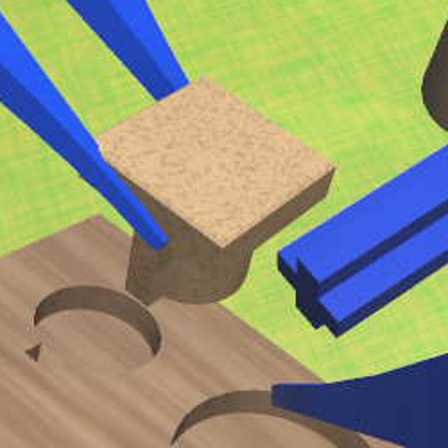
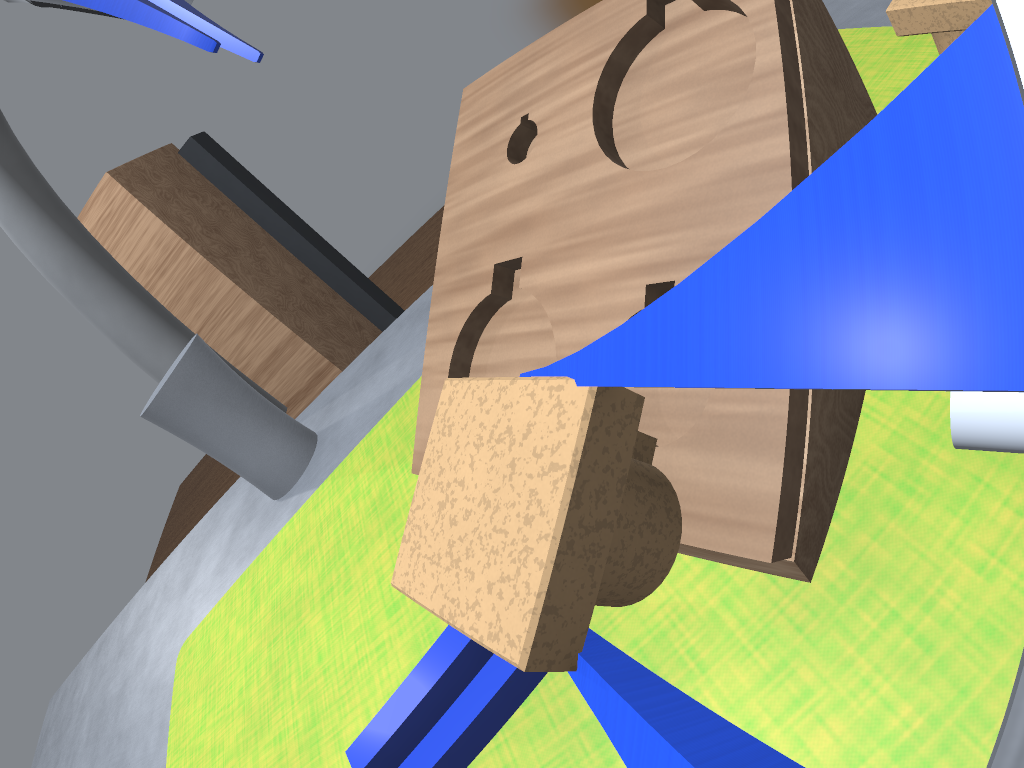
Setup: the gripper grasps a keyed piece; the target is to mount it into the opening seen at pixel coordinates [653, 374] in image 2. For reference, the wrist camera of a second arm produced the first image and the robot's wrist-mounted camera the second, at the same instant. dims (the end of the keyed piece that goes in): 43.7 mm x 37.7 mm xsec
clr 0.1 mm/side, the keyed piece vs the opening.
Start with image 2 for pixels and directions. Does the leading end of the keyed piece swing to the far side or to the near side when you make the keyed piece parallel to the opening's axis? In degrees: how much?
Far side, 1 degree
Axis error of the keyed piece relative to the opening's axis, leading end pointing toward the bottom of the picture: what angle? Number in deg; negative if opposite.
11
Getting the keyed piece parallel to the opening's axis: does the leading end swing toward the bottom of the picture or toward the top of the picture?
Up
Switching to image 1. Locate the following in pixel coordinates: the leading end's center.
x=189, y=261
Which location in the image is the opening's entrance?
x=98, y=327
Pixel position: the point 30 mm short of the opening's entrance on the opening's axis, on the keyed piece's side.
x=120, y=249
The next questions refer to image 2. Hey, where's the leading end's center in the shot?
x=622, y=533
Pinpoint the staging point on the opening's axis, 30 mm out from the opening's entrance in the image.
x=570, y=356
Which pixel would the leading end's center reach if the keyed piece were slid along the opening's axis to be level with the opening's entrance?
x=639, y=531
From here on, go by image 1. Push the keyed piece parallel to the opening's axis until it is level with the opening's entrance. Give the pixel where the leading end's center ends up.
x=184, y=277
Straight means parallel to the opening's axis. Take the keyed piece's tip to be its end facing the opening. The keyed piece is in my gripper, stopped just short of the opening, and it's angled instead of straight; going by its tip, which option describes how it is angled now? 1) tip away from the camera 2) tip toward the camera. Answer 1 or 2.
1
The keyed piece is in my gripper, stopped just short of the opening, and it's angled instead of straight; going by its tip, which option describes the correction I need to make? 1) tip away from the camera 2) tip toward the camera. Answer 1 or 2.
2
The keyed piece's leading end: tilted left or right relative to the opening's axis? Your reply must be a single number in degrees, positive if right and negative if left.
4
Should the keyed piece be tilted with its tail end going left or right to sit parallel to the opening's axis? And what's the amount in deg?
Right, 4 degrees
